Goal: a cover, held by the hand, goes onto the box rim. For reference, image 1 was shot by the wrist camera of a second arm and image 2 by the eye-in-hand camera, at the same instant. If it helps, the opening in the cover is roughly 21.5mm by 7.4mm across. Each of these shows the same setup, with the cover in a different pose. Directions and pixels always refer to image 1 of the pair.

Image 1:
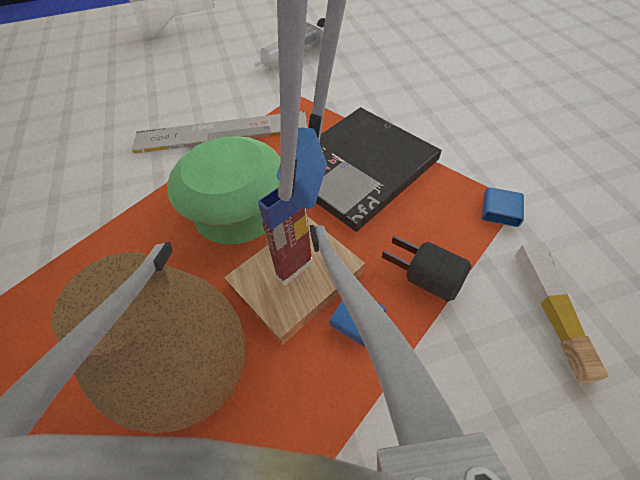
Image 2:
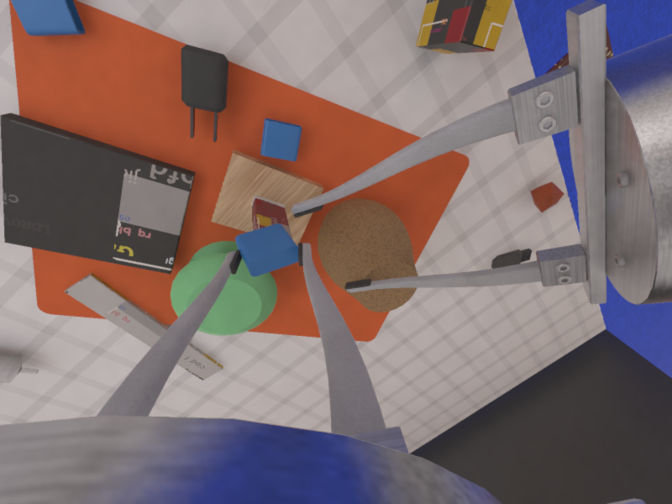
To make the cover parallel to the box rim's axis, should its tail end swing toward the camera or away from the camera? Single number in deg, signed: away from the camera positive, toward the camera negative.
11
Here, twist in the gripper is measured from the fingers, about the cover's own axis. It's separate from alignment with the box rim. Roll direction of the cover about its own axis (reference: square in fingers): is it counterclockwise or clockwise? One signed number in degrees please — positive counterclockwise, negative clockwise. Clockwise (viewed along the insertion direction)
-2
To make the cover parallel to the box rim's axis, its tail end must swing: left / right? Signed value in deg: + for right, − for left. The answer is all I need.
12
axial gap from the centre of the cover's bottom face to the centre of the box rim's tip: 3.5 mm

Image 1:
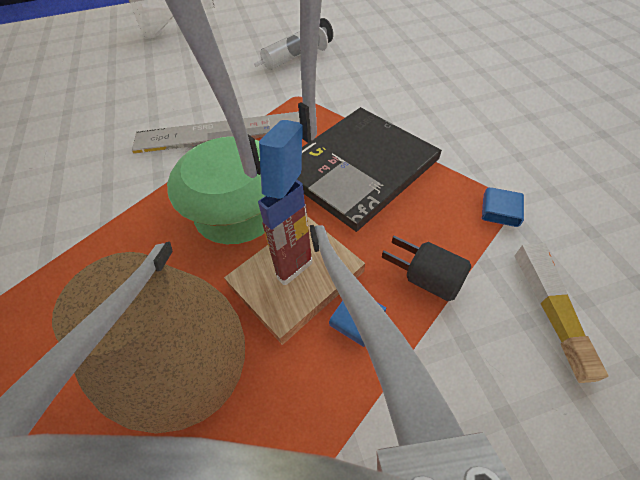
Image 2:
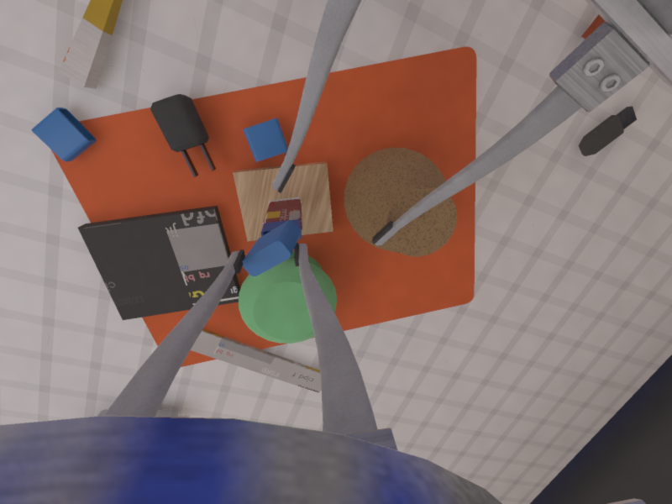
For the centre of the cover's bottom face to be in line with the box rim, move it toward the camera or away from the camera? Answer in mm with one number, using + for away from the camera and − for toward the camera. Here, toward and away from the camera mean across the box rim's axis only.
1.1
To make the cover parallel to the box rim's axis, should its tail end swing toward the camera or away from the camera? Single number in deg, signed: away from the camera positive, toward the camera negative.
-12
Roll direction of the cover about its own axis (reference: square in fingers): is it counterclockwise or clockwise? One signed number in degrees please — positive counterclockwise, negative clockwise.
30
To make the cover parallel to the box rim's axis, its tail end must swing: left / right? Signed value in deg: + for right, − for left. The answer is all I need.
-8
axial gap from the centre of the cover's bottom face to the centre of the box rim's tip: 7.1 mm

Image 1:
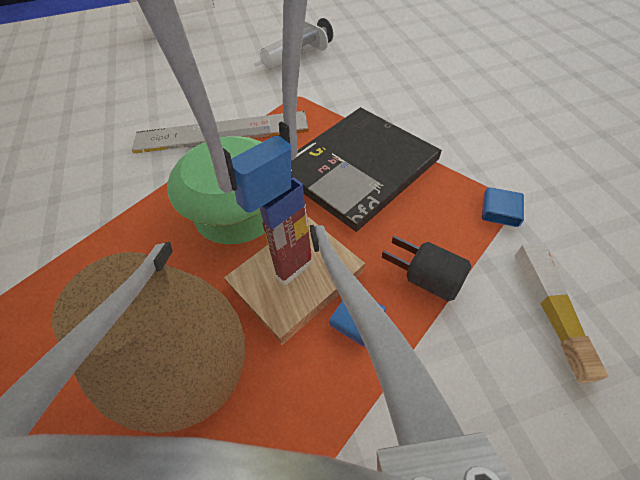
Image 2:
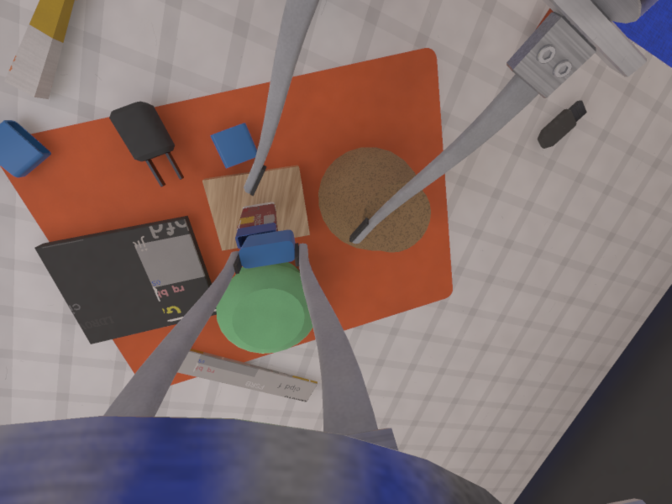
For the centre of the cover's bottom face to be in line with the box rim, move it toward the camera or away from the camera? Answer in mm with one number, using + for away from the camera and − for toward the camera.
2.4
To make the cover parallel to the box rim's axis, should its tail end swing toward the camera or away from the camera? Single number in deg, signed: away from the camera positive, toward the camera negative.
2
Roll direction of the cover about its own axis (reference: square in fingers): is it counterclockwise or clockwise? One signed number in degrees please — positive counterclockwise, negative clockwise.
2
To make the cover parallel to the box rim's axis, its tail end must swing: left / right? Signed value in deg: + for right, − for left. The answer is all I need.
-6
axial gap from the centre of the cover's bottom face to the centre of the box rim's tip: 3.8 mm

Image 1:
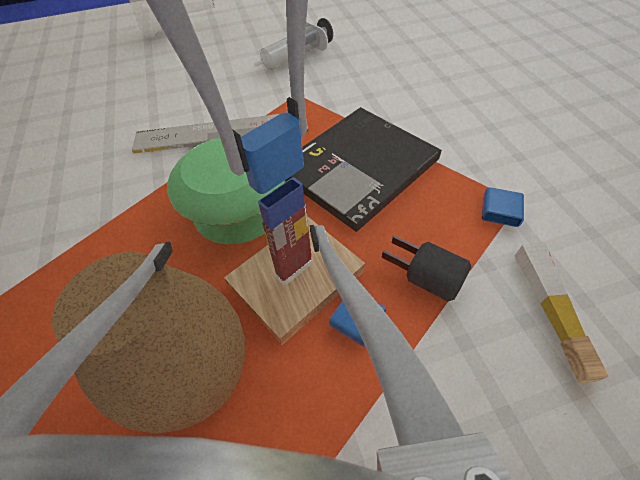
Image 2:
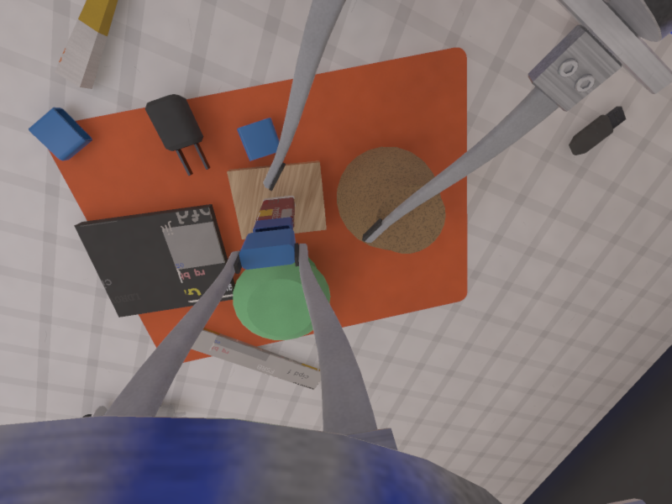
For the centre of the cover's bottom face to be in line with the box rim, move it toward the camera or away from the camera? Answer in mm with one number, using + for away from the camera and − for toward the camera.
0.0
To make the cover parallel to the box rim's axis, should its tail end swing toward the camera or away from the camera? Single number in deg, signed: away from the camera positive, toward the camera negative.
0
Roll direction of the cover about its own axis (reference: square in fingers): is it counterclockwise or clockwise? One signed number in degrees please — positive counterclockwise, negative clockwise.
0
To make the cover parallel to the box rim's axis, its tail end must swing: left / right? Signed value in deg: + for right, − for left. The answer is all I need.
0
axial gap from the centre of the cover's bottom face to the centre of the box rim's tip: 10.7 mm
